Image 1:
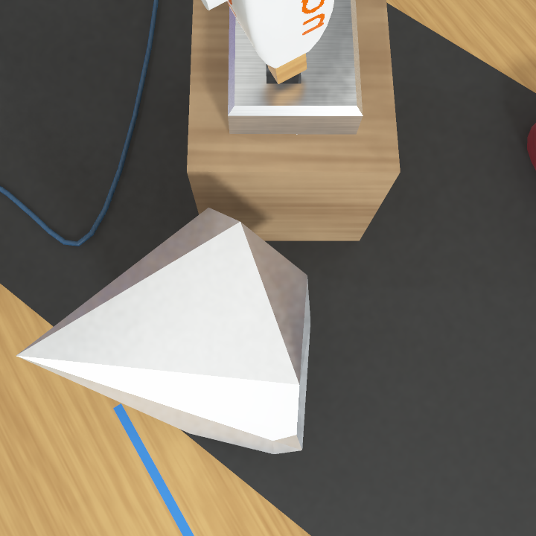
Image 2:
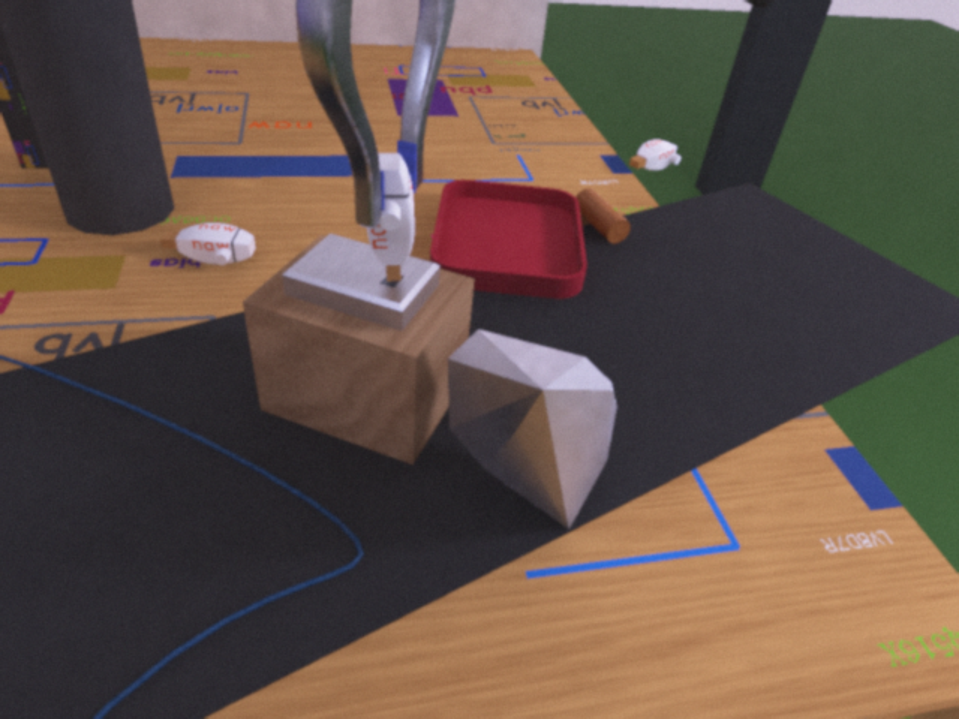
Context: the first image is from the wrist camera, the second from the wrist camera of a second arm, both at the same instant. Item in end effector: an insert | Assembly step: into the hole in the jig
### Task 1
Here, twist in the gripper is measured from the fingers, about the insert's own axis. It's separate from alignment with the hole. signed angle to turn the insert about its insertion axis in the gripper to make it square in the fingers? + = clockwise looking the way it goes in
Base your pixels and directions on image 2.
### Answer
+27°
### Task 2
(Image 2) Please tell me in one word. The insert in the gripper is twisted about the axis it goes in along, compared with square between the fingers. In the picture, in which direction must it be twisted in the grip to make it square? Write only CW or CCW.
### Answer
CW
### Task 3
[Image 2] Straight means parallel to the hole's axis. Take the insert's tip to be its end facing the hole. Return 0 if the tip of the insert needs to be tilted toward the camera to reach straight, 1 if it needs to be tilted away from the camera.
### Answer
0
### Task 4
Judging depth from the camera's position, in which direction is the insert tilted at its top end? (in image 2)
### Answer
Toward the camera's position
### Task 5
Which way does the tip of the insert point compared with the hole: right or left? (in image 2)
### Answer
Right
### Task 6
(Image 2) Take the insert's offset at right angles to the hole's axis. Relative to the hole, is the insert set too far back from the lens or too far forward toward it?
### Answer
Too far back from the lens, 0.7 mm.
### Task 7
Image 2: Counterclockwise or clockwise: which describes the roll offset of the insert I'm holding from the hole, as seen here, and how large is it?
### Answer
Counterclockwise, 27°.
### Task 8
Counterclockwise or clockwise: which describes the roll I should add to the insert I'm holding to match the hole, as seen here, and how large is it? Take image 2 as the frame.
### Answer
Clockwise, 27°.
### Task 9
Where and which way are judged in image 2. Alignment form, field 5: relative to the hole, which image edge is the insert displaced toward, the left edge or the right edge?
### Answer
Right edge
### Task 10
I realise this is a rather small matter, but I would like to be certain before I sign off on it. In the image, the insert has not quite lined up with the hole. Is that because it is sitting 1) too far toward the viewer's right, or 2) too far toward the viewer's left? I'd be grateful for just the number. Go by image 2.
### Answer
1
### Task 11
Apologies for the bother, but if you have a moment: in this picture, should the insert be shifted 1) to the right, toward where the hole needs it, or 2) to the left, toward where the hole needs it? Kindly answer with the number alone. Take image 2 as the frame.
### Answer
2
